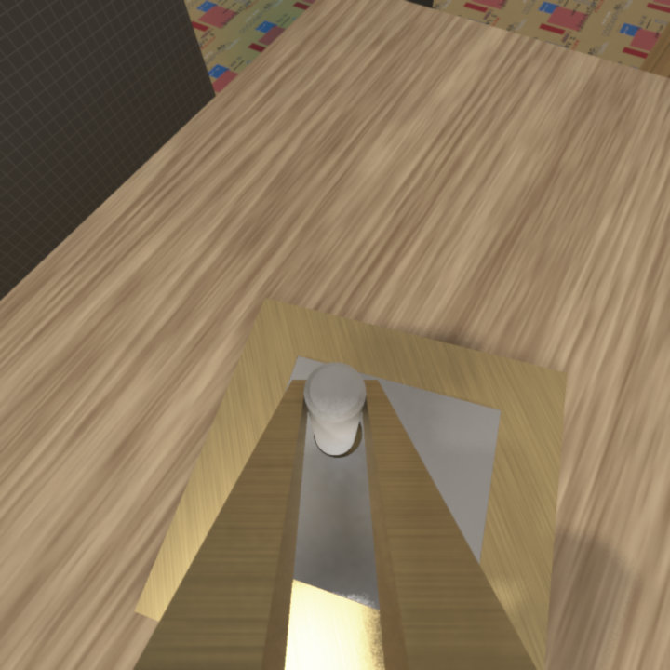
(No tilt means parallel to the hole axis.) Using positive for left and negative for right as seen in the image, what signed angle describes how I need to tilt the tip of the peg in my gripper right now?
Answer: -3°

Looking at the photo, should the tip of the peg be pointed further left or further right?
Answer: It should be pointed further right.

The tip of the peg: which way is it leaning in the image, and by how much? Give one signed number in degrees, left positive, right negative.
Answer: 3°

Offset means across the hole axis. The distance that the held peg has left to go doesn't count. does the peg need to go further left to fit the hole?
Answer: no

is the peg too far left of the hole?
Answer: yes

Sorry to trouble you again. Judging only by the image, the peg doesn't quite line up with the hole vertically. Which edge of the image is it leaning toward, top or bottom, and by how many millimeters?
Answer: Bottom, 1.5 mm

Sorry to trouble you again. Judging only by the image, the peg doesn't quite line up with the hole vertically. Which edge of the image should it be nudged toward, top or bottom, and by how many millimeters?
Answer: Top, 1.5 mm
